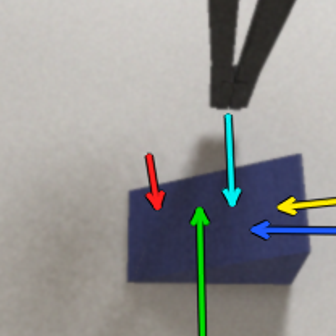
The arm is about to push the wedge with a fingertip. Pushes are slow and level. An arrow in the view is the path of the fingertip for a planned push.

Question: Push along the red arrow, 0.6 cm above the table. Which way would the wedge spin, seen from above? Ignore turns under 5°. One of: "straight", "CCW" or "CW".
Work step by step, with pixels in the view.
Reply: The push goes from [149, 156] to [157, 206].
In the view, it goes mostly down.
The center of mass is at [234, 226]. Projected to the push's height, it's at [232, 232].
The push's line passes left of the center of mass.
Pushing down, left of the center of mass, turns it counterclockwise.
Answer: CCW
